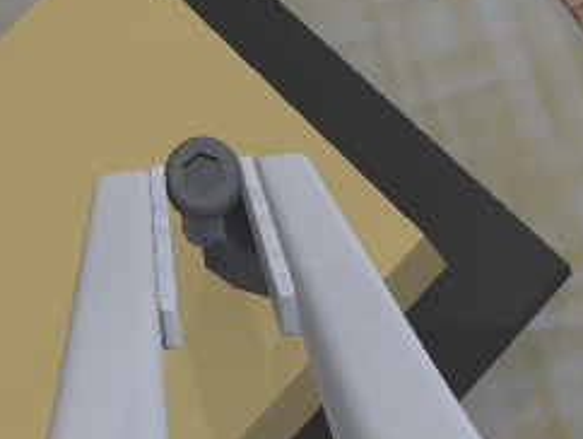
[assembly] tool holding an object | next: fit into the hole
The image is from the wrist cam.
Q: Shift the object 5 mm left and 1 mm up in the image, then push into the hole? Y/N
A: No. That move goes the wrong way. Tilt the object's tail end 18 degrees left and 3 degrees up in the image, pivoting on its tip. Move the object 5 mm right and 1 mm up in the image. Then guide it straight in.

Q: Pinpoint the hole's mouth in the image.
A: (247,222)

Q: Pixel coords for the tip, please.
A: (202,225)

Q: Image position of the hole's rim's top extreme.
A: (246,195)

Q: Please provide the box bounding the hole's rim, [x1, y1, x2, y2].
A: [222, 196, 272, 250]

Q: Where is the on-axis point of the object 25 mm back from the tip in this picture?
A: (202,182)

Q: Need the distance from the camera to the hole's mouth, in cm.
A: 19.8 cm

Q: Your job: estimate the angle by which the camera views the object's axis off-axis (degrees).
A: 12 degrees

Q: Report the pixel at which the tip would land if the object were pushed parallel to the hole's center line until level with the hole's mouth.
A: (212,233)

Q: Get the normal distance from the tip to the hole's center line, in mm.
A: 5 mm
